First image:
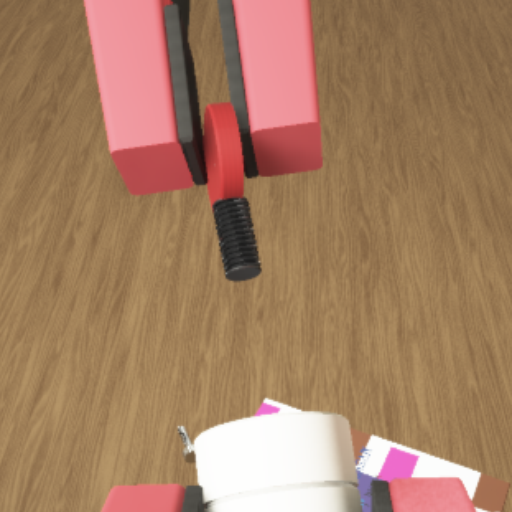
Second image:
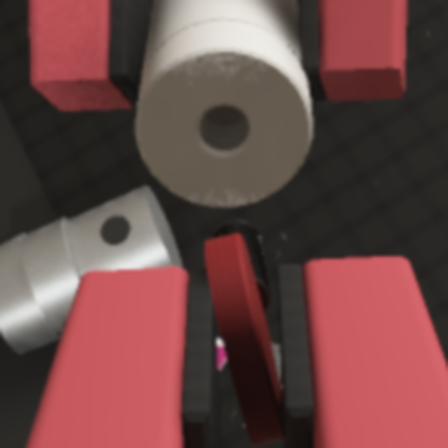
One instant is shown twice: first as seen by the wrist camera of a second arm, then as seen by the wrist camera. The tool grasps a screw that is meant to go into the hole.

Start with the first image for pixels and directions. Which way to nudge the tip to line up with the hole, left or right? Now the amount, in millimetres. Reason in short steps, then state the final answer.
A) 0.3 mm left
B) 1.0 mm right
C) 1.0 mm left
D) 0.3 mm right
Tip at (243, 274), hole at (271, 430)
Gap along the axis ≈ 21.2 mm
Pushed straight in, it lands at (264, 434)
Its miss has a component of 7.9 px left
Scale that way ≈ 8.12 px/mm
Offset = 7.9 / 8.12 = 1.0 mm
Final answer: B

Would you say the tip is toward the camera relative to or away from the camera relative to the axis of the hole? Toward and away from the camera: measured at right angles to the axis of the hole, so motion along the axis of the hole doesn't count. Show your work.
The first image: tip at (243, 274), hole at (271, 430)
The second image: tip at (235, 241), hole at (224, 130)
Let g be the gap along the axis, d the offset away from the first image's camera, and s the offset to the right in the first image
s ≈ -1.0 mm
In the first image it looks 20.4 mm out along the axis: 0.98 g - 0.2 d = 20.4
In the second image it looks 10.5 mm out along the axis: 0.43 g + 0.9 d + 0.1 s = 10.5
Solving: g = 21.2 mm, d = 1.7 mm
Final answer: away
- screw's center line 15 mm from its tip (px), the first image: (223, 170)
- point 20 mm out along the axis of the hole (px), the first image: (251, 277)
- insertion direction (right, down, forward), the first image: [0.14, 0.95, -0.27]
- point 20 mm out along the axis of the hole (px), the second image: (223, 221)
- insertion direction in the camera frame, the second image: [-0.04, -0.37, 0.93]
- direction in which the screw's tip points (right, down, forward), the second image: [-0.10, -0.37, 0.92]
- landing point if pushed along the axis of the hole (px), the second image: (234, 143)
